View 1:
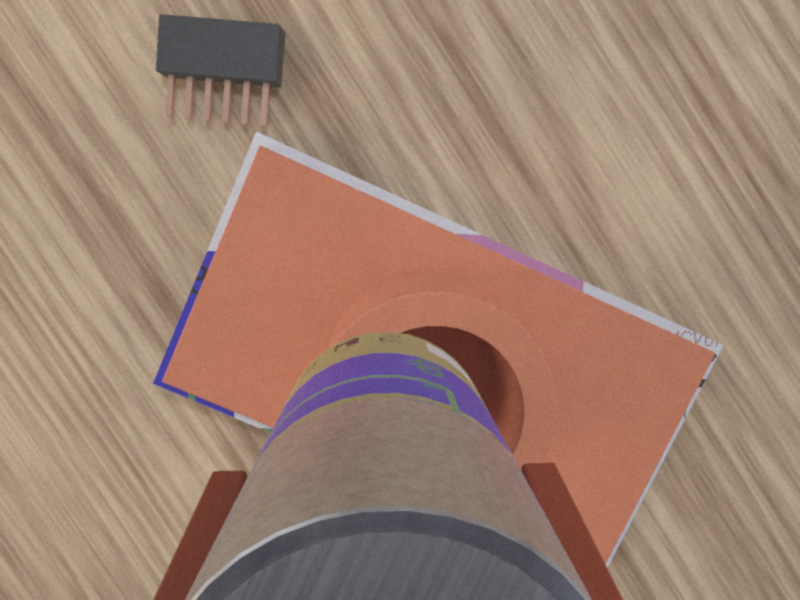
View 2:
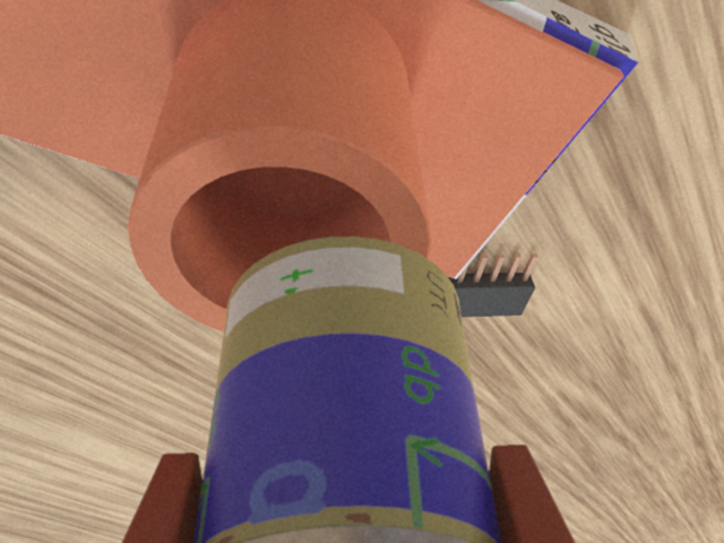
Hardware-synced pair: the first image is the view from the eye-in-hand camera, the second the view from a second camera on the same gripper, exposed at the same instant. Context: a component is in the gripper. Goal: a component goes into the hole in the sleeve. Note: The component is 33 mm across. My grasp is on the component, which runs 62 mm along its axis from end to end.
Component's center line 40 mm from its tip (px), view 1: (386, 565)
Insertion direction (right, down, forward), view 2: [-0.03, -0.73, 0.68]
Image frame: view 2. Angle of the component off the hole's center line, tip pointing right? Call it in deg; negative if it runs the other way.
0
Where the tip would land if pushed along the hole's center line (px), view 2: (342, 259)
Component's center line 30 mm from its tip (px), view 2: (347, 525)
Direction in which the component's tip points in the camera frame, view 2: [-0.03, -0.73, 0.68]
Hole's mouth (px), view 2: (282, 253)
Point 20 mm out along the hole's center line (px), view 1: (445, 456)
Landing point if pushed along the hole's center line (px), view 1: (384, 408)
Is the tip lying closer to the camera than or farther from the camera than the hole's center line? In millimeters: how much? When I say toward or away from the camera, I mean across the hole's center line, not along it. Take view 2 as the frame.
Farther, 0.9 mm
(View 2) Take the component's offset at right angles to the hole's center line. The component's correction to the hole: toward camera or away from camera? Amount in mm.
Toward camera, 0.9 mm.
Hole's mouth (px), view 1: (434, 414)
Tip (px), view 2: (343, 317)
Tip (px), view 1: (384, 429)
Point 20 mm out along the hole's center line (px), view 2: (274, 360)
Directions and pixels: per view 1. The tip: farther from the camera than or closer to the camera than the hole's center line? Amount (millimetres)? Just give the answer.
Closer, 2.7 mm
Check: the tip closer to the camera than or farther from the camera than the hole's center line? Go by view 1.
Closer
